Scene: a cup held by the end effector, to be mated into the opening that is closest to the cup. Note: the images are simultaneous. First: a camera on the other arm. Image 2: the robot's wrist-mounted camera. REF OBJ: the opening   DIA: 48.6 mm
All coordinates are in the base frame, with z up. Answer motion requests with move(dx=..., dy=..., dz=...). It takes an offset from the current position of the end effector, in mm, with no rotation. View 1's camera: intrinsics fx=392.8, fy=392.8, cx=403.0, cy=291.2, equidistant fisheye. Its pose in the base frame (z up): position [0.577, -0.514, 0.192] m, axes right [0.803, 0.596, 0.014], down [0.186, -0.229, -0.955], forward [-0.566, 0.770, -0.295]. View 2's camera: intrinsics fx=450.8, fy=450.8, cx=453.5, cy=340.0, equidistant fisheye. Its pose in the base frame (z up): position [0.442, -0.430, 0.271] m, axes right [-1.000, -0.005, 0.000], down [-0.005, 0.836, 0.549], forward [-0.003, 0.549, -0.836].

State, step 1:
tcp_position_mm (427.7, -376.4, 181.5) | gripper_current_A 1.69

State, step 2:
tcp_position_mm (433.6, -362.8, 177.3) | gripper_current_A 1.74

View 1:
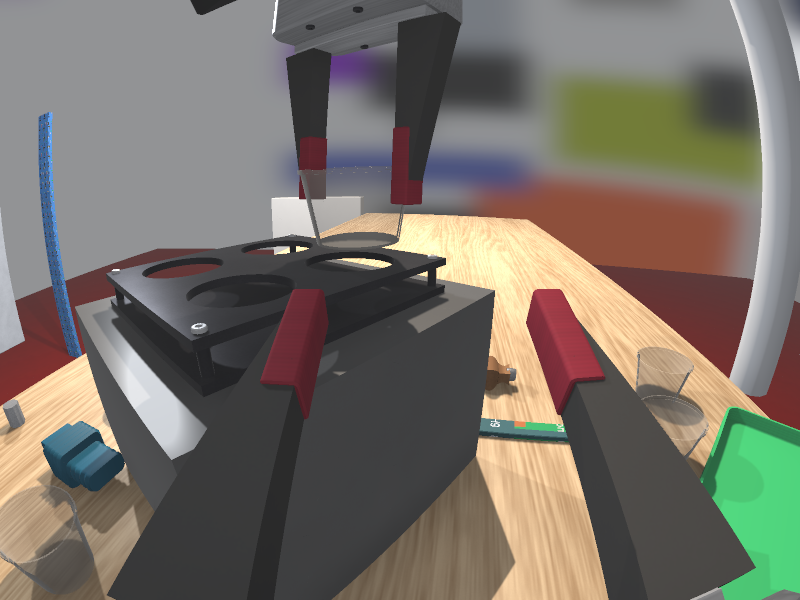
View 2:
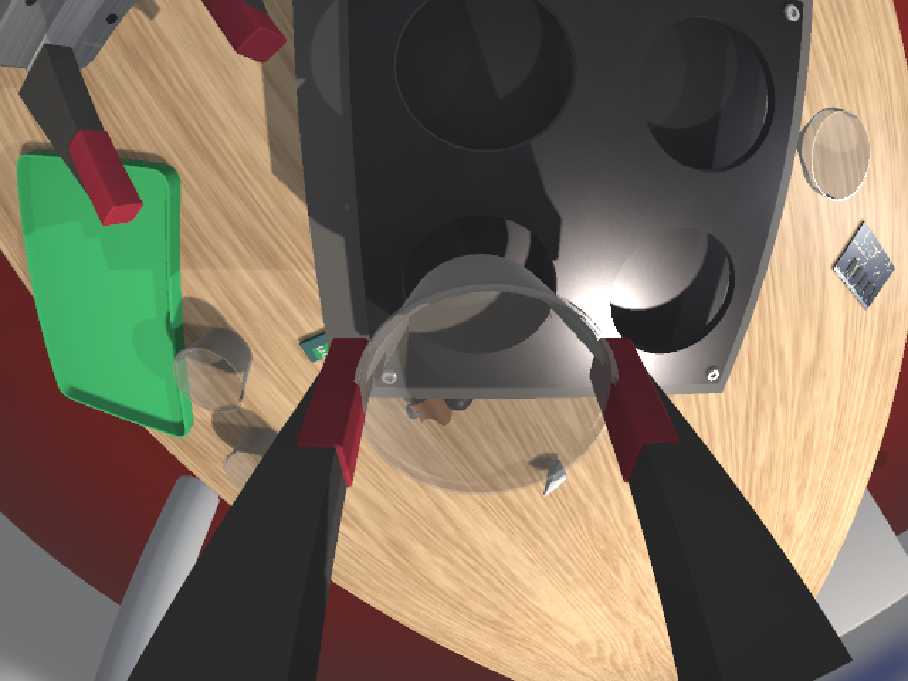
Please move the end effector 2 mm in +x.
move(dx=2.0, dy=0.0, dz=0.0)
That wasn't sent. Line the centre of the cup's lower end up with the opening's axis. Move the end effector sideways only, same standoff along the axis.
move(dx=-0.5, dy=-6.3, dz=0.0)
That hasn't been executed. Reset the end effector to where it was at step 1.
move(dx=-5.9, dy=-13.6, dz=4.2)
